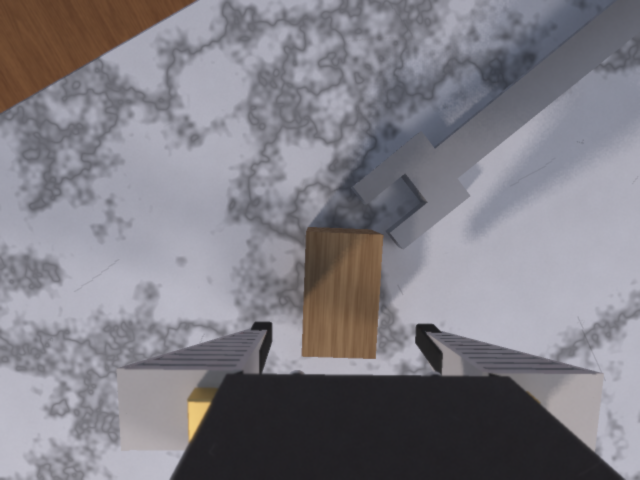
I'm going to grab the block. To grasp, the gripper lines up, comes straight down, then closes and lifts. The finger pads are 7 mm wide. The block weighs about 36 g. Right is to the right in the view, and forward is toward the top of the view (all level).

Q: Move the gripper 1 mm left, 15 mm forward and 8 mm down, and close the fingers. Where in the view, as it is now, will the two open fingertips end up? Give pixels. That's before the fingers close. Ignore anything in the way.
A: [272, 293] and [409, 295]

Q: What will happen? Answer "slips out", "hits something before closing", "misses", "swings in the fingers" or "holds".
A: holds

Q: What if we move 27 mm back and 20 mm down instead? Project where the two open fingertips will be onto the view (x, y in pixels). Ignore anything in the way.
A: [279, 367] and [401, 368]

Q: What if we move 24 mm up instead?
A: [263, 358] and [435, 360]
